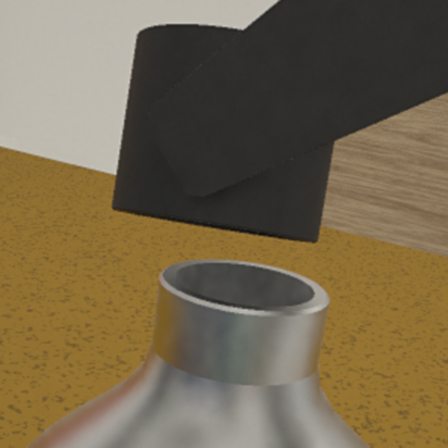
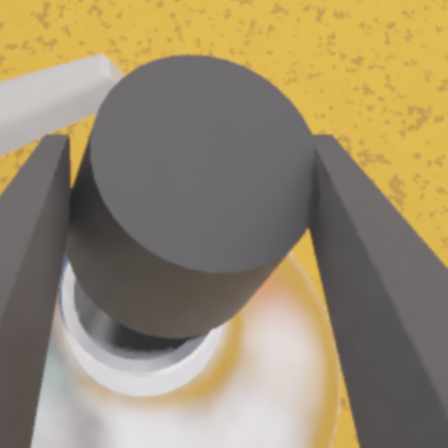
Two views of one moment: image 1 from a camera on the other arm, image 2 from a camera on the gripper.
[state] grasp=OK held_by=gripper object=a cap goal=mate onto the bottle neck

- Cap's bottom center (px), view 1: (215, 226)
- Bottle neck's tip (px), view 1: (245, 283)
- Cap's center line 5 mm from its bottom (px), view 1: (220, 195)
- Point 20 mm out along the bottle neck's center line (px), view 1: (263, 153)
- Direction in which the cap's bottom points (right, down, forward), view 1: [-0.16, 0.98, 0.07]
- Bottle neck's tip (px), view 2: (141, 289)
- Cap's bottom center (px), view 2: (166, 232)
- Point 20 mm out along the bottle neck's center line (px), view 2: (135, 239)
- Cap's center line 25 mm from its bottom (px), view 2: (206, 159)
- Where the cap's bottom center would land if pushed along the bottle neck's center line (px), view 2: (167, 249)
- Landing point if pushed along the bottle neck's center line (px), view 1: (209, 269)
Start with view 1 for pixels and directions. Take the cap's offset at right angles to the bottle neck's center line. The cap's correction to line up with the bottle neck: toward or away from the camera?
Toward
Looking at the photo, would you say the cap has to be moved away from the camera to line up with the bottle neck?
No
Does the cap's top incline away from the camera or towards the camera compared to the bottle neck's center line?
Away
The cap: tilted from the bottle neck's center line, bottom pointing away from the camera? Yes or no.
No
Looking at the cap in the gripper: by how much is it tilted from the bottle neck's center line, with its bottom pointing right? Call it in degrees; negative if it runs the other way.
-1
